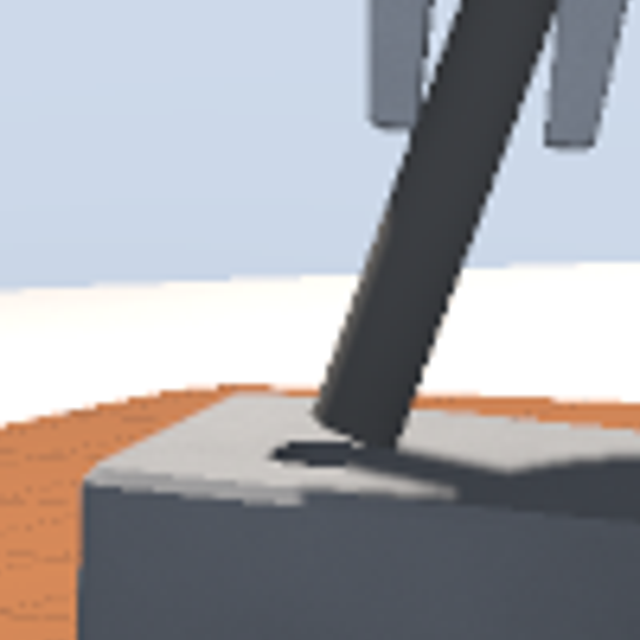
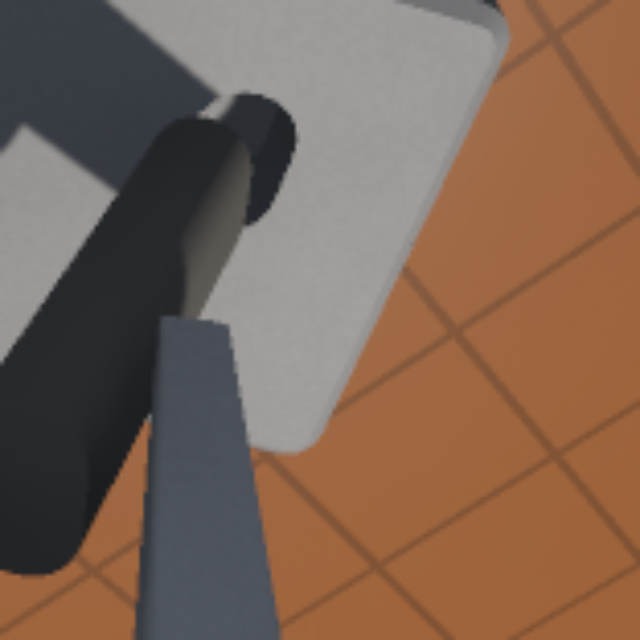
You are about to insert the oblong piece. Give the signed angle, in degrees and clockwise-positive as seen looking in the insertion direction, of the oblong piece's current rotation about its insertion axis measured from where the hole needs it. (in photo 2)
-13°

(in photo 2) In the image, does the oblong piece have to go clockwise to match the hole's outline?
Yes.

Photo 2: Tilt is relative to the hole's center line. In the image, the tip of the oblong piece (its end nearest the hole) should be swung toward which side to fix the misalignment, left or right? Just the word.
left

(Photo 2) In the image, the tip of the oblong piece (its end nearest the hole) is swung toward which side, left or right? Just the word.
right

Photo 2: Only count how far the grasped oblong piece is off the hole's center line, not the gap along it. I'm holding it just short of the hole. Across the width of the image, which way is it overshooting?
To the left.

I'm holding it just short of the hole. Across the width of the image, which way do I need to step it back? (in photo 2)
To the right.

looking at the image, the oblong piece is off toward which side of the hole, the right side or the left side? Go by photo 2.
the left side

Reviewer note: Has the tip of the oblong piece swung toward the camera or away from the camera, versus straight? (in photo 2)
The tip has swung 7° away from the camera.

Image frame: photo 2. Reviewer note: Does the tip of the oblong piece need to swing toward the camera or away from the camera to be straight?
The tip needs to swing 7° toward the camera.

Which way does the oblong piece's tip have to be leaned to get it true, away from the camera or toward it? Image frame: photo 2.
Toward
